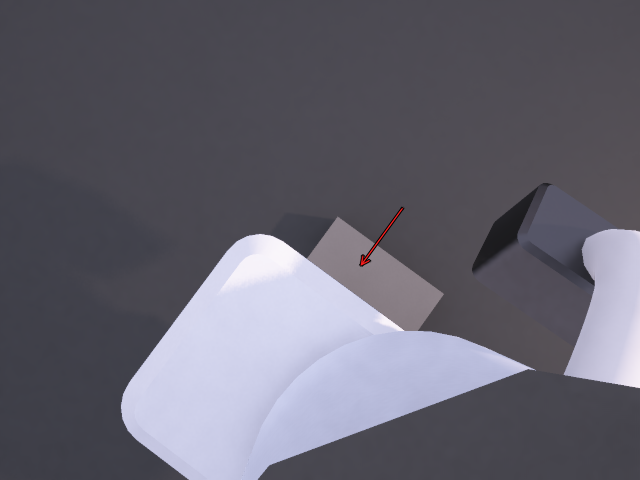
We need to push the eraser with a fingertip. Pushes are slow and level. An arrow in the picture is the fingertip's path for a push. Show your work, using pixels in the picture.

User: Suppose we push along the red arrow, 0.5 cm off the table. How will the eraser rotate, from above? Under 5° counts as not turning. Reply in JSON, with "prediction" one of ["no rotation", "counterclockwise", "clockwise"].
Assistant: Center of mass: (373, 276)
Path: (402, 208) to (361, 264)
Looking along the push, its line passes 0.7 cm right of the center of mass.
Pushing on the right turns it counterclockwise.
Answer: {"prediction": "counterclockwise"}
